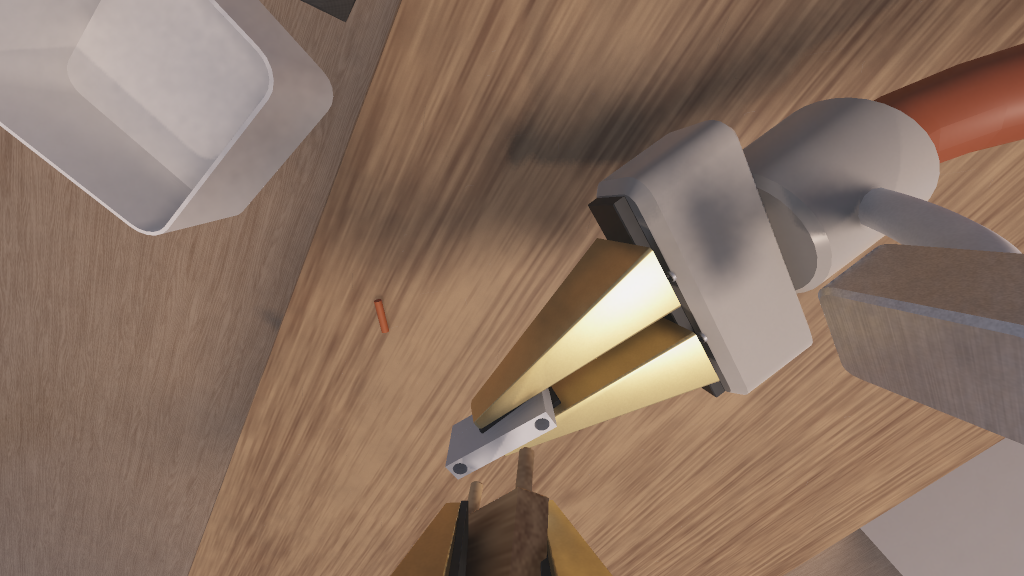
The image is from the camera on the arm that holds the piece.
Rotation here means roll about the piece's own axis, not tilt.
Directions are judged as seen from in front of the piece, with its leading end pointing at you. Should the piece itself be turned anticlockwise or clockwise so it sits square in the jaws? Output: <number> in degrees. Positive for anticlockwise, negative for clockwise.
-27.4
